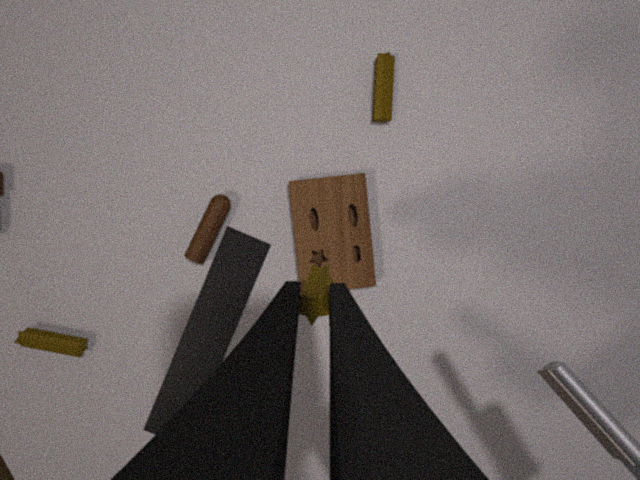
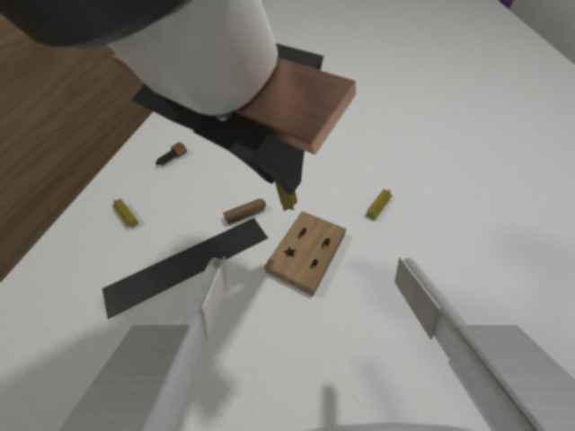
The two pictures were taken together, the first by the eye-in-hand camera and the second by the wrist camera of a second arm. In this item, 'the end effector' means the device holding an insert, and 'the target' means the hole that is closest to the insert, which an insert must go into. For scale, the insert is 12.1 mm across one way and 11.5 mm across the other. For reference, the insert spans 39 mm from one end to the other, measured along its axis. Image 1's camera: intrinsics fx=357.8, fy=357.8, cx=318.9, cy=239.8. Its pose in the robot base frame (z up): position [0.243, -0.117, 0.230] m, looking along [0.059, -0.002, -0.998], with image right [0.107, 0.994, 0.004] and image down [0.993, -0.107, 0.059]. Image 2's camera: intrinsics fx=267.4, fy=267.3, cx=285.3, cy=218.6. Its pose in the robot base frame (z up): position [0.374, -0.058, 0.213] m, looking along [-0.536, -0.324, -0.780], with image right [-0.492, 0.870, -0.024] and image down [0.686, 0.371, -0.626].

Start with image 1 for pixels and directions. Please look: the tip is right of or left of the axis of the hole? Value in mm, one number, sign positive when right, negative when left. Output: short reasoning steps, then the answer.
Tip at (320, 275), hole at (318, 257)
Gap along the axis ≈ 63.6 mm
Pushed straight in, it lands at (319, 259)
Its miss has a component of 1.5 px right
Scale that way ≈ 1.63 px/mm
Offset = 1.5 / 1.63 = 0.9 mm
Answer: 0.9
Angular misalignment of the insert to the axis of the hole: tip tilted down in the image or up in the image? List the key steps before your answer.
Tip at (320, 275)
30 mm back along its center line: (314, 299)
If it were straight, that would be at (321, 289)
The difference has a component of 10.3 px down in the image
At about 2.81 px/mm, that's 10.3 / 2.81 = 3.7 mm
Its tail end leans asin(3.7 / 30) = 7° that way, so its tip points up in the image
Answer: Up
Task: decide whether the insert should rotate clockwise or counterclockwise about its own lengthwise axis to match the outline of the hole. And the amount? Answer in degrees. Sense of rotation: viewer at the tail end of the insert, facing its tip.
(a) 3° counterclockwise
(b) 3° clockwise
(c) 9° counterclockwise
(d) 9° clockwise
c
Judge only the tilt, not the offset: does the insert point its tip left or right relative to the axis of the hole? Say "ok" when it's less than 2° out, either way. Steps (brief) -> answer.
Tip at (320, 275)
30 mm back along its center line: (314, 299)
If it were straight, that would be at (321, 289)
The difference has a component of 6.7 px left
At about 2.84 px/mm, that's 6.7 / 2.84 = 2.4 mm
Its tail end leans asin(2.4 / 30) = 5° that way, so its tip points right
Answer: Right
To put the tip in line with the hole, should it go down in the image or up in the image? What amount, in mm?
Up, 0.8 mm
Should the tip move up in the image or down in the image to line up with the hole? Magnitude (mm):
Up, 0.8 mm
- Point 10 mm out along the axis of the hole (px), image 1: (318, 259)
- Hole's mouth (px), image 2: (289, 252)
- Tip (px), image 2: (289, 205)
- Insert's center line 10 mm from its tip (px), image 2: (286, 195)
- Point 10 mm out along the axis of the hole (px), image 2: (289, 246)
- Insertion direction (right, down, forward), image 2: [0.02, 0.63, 0.78]
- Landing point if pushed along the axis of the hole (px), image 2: (290, 253)
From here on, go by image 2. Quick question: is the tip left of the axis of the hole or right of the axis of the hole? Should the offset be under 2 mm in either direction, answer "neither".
neither
